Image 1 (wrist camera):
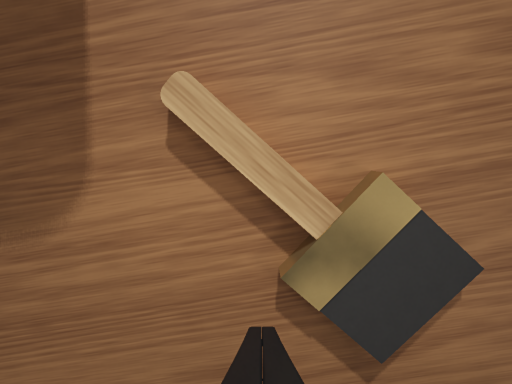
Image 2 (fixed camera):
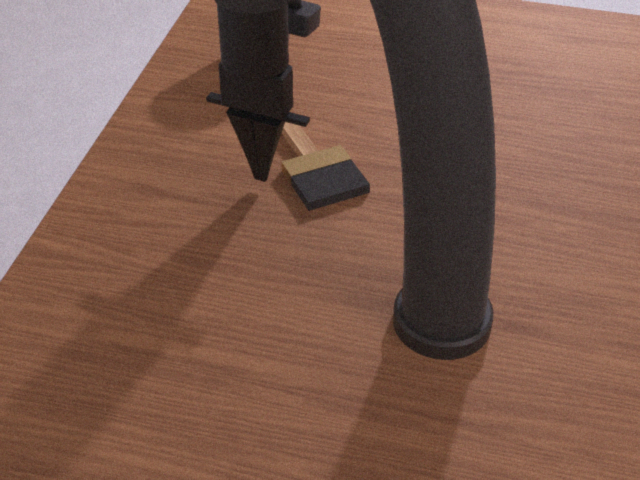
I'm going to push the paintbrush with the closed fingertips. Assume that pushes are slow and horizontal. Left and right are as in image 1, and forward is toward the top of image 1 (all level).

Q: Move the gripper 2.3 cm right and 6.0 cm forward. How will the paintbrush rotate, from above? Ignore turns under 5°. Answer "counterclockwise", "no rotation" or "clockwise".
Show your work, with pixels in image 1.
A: The push goes from [261, 330] to [308, 219].
In image 1, it goes mostly up.
The center of mass is at [338, 233].
The push's line passes left of the center of mass.
Pushing up, left of the center of mass, turns it clockwise.
Answer: clockwise

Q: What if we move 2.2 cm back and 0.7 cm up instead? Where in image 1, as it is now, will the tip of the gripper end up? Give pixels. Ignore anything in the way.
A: [261, 378]
